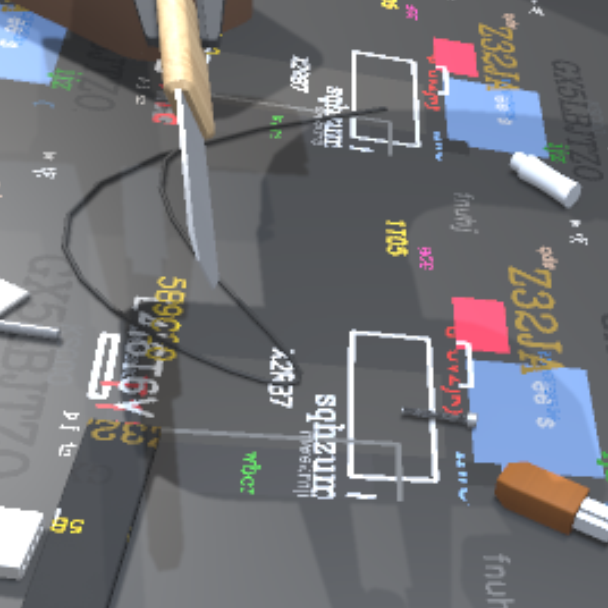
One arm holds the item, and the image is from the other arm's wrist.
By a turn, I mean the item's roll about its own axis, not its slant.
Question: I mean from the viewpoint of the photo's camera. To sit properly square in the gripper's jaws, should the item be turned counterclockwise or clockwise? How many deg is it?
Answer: clockwise, 14°
